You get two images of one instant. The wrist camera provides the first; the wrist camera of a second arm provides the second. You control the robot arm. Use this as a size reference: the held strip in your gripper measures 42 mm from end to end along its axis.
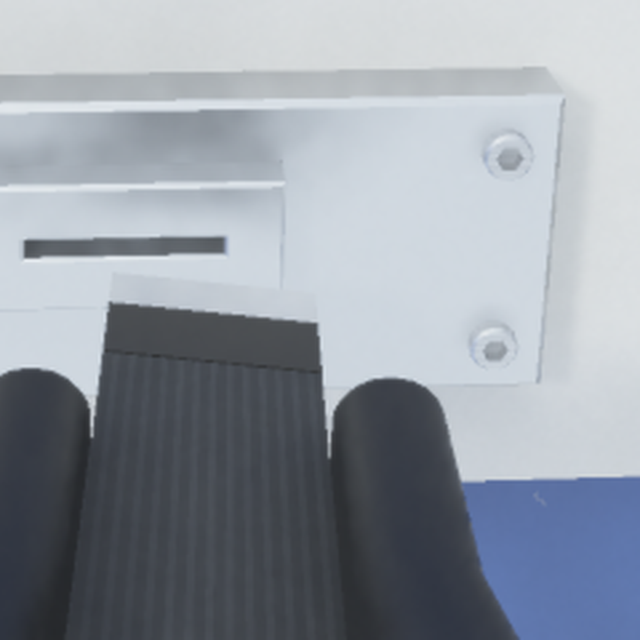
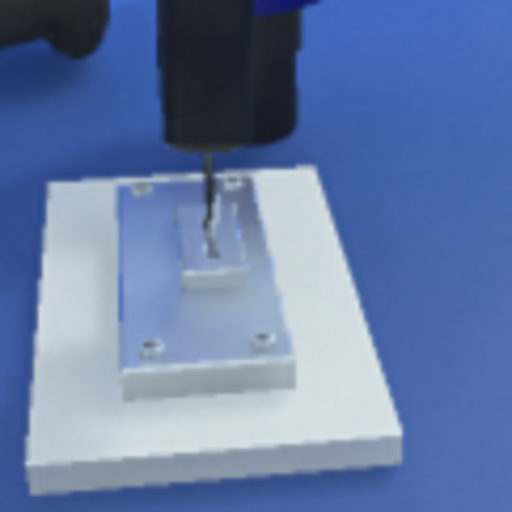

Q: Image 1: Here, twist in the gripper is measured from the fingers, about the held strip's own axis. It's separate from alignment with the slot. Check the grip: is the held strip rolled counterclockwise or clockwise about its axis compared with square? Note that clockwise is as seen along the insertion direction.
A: clockwise
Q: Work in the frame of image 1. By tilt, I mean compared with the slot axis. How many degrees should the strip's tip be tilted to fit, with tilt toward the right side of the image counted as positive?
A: -5°
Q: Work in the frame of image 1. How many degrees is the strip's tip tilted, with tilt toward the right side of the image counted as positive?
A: 5°
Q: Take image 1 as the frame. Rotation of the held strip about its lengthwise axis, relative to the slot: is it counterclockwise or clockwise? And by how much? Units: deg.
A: clockwise, 5°
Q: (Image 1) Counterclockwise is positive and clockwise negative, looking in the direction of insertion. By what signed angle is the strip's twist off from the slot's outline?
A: -5°
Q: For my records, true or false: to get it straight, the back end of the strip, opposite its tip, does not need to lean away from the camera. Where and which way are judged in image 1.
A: True
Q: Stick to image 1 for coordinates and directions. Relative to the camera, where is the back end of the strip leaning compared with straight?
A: Away from the camera
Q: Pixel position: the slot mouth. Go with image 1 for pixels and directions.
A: (124, 249)
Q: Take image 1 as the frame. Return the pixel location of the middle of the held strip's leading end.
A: (213, 287)
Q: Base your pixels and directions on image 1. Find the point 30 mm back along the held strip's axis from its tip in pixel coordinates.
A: (208, 571)
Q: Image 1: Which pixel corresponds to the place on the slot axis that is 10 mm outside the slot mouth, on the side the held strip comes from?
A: (125, 313)
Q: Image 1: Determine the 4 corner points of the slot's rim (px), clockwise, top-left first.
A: (23, 242), (225, 238), (225, 255), (23, 260)
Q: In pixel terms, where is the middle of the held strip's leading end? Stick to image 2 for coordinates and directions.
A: (214, 220)
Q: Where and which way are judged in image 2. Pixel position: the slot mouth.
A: (209, 235)
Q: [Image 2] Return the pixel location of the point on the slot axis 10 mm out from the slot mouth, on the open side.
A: (207, 191)
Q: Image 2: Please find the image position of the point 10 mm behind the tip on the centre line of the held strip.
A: (208, 173)
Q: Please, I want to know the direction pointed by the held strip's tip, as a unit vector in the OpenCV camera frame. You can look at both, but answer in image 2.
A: [0.08, 0.88, 0.48]
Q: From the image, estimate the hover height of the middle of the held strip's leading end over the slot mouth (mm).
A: 7 mm
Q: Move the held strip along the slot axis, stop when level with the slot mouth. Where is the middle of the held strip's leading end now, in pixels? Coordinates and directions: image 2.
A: (215, 253)
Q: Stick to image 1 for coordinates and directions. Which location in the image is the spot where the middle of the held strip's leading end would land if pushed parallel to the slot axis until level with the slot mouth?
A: (207, 241)
